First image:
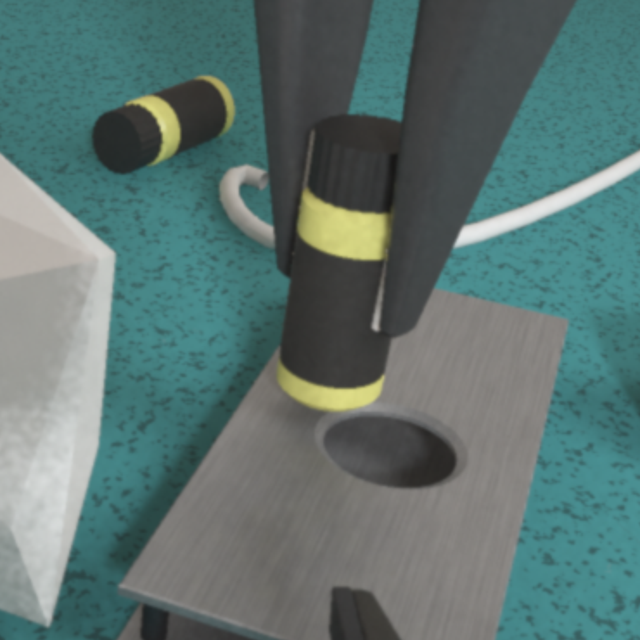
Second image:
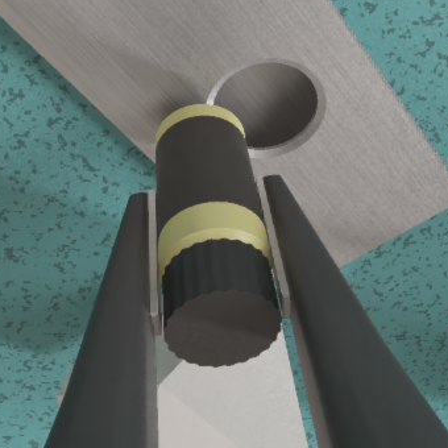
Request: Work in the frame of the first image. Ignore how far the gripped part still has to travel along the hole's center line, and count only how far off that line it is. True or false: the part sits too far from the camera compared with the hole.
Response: True
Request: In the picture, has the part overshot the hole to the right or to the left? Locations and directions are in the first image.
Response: It has overshot to the left.
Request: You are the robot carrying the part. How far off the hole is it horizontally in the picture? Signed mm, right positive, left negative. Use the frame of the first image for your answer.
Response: -15 mm
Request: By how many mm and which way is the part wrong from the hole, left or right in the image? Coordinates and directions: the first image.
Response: 15 mm left
